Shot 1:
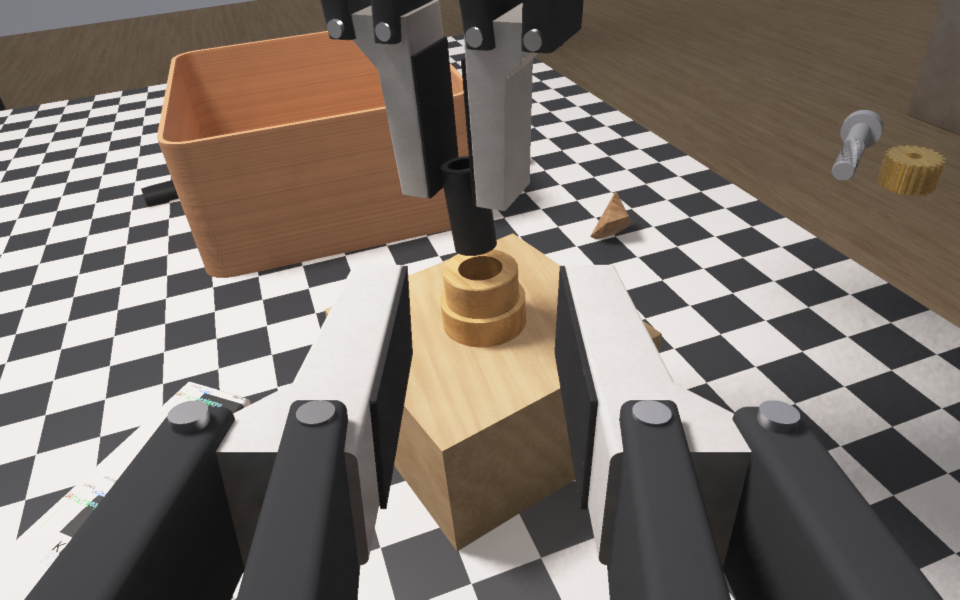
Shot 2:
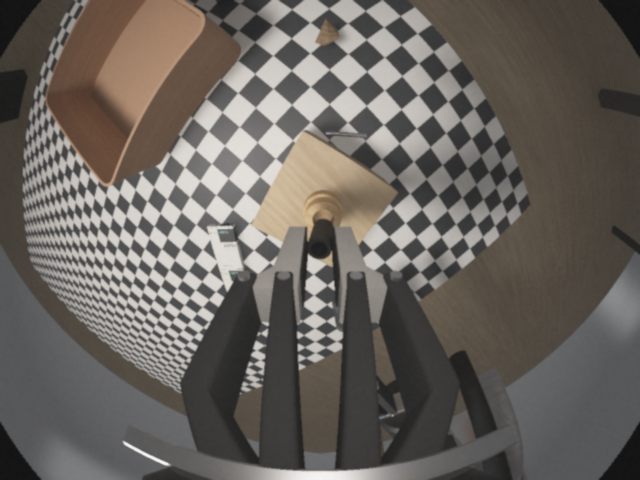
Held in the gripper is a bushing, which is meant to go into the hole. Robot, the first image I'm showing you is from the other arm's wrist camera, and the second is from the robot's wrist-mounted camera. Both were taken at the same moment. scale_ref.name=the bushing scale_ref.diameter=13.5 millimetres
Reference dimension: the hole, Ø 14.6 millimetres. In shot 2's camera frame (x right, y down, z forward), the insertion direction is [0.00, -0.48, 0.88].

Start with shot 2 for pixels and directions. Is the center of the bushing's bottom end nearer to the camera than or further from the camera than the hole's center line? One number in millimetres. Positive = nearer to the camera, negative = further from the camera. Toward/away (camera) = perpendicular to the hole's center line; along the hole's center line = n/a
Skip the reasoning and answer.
-1.8
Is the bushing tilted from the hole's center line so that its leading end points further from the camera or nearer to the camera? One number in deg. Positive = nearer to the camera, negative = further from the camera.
-2
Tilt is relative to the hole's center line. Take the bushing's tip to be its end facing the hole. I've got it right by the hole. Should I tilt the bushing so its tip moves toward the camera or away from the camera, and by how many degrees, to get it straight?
Tip toward the camera, 2°
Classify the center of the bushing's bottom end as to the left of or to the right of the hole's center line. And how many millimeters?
0.0 mm
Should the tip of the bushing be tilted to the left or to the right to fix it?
The tip should be tilted to the left.
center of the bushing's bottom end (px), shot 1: [475, 245]
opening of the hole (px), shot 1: [480, 267]
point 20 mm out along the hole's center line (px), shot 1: [475, 213]
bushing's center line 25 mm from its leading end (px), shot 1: [463, 171]
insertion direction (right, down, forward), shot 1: [0.07, 0.80, 0.59]
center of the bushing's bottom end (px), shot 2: [323, 228]
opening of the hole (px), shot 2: [323, 219]
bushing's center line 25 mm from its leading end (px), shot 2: [319, 247]
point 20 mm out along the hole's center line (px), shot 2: [323, 233]
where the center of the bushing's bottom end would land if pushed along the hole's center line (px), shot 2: [323, 222]
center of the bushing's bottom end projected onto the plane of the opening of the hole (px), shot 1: [478, 270]
